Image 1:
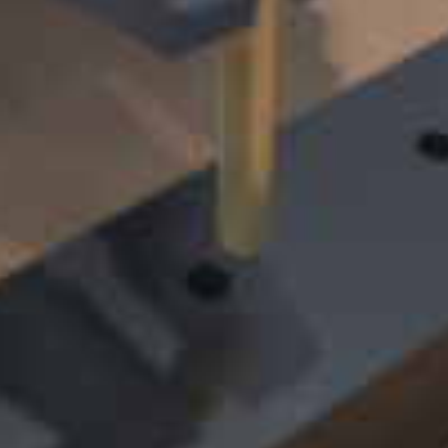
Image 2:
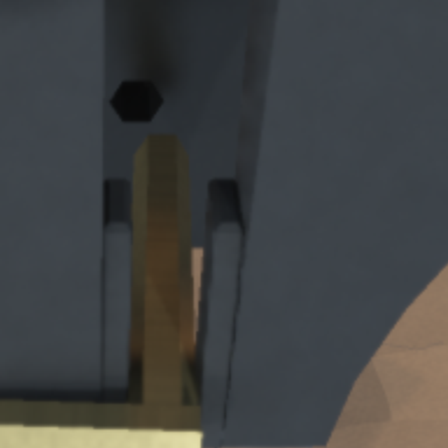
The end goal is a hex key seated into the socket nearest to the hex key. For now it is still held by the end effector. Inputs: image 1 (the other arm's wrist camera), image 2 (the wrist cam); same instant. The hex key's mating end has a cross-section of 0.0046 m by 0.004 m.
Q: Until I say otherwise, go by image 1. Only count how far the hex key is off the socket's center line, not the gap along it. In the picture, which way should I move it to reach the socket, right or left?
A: left
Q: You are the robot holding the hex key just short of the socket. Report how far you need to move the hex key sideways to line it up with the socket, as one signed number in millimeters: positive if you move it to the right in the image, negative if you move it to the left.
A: -3 mm
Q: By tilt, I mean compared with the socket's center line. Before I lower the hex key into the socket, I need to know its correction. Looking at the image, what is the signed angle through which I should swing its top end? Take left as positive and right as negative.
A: -5°
